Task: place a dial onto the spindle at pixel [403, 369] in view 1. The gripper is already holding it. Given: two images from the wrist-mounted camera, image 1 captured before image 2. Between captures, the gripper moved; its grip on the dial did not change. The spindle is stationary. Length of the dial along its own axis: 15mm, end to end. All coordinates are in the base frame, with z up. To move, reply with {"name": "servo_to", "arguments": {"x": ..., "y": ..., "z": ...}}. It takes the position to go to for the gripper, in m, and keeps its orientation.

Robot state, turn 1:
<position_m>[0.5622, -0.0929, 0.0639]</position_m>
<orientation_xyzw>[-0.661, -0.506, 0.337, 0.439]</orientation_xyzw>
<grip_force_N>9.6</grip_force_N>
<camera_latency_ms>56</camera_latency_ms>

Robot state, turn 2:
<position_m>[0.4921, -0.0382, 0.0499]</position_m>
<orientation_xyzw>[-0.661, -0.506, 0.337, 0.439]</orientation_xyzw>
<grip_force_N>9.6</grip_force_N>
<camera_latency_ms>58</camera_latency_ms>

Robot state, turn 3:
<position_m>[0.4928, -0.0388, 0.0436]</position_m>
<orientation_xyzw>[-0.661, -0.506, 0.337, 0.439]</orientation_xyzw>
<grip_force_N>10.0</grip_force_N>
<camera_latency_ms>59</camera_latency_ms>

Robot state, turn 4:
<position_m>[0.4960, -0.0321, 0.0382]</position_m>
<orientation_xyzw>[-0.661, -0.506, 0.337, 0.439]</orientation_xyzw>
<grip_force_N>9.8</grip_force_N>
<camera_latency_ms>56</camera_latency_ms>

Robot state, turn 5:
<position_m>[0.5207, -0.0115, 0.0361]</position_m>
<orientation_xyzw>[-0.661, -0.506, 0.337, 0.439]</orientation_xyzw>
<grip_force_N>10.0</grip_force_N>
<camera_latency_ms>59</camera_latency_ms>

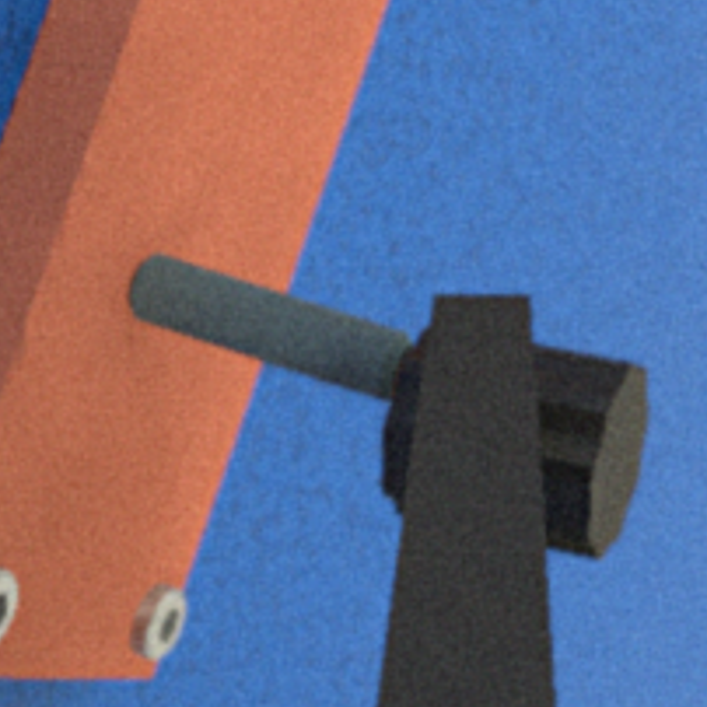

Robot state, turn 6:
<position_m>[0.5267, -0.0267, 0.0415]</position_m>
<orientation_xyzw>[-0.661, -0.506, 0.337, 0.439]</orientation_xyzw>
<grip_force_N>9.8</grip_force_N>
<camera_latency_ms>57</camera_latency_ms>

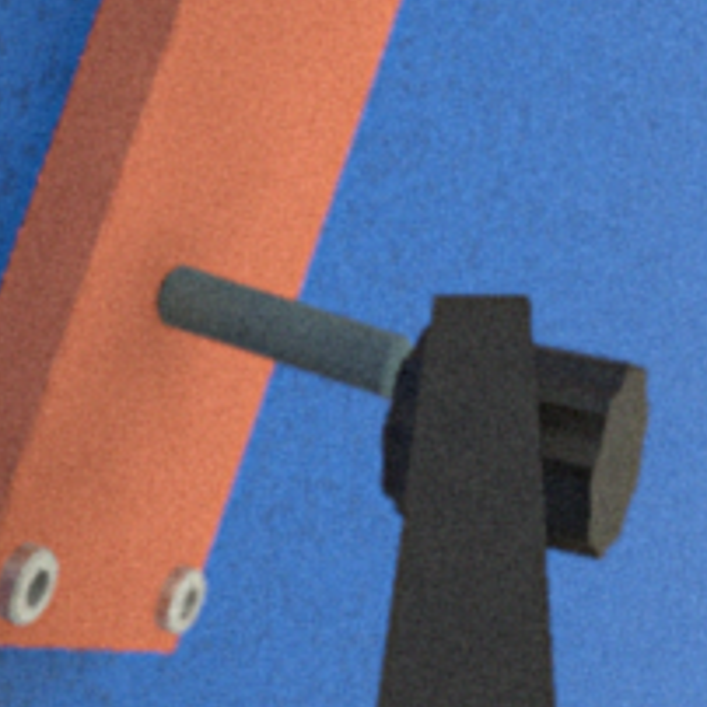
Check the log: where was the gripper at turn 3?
[0.4928, -0.0388, 0.0436]
